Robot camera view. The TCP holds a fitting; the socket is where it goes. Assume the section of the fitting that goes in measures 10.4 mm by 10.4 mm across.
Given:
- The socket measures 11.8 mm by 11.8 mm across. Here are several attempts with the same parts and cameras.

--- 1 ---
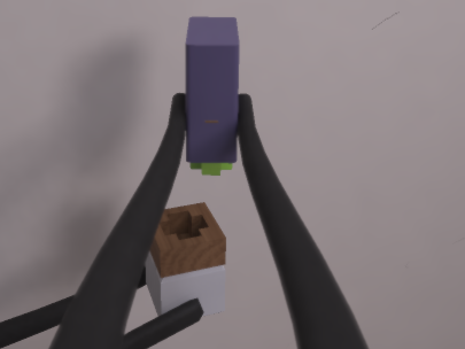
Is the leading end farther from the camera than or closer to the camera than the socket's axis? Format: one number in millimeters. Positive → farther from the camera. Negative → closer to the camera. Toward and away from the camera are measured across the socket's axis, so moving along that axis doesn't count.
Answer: -1

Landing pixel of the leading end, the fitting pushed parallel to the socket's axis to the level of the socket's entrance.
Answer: (210, 226)

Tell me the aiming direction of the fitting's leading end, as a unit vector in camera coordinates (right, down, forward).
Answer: [-0.01, 0.96, 0.29]

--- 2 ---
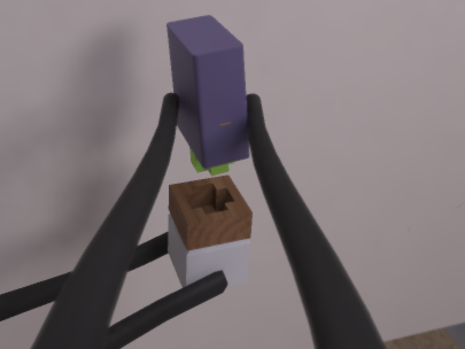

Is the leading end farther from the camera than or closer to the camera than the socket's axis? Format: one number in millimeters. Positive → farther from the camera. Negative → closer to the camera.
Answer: 0

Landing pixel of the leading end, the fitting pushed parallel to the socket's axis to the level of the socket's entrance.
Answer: (211, 198)

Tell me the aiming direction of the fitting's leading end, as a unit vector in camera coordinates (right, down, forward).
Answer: [0.07, 0.93, 0.36]

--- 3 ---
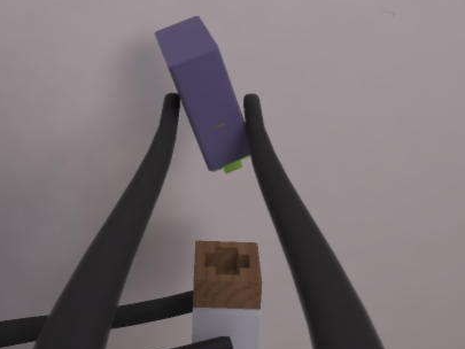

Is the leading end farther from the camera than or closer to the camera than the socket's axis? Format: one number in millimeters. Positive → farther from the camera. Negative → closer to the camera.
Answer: 1

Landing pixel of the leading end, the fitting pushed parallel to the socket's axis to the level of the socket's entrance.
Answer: (225, 257)

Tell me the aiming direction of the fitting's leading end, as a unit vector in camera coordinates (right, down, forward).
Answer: [0.31, 0.87, 0.39]

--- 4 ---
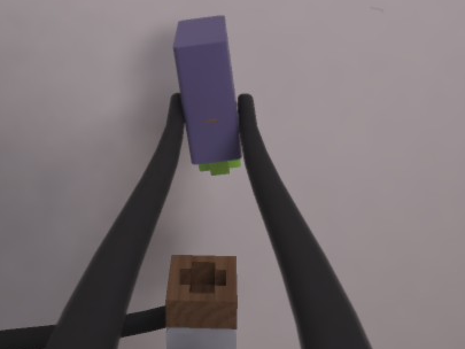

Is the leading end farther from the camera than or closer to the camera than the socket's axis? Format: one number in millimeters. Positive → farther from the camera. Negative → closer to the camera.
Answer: 8

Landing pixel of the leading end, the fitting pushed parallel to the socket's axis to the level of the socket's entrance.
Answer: (218, 257)

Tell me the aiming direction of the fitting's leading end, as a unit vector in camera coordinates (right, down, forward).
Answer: [0.14, 0.95, 0.27]

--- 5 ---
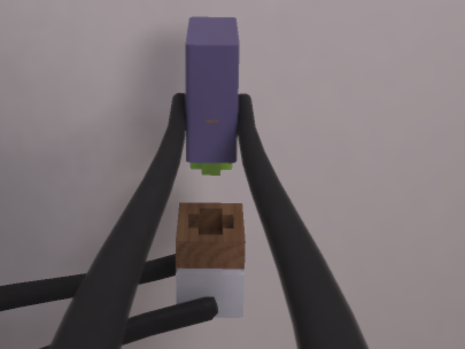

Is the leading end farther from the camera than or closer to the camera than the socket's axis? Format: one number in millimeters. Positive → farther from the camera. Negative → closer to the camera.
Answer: 0

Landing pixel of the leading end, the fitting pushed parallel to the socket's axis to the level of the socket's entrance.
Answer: (210, 221)

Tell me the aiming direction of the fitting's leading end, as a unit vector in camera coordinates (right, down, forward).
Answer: [-0.01, 0.96, 0.29]
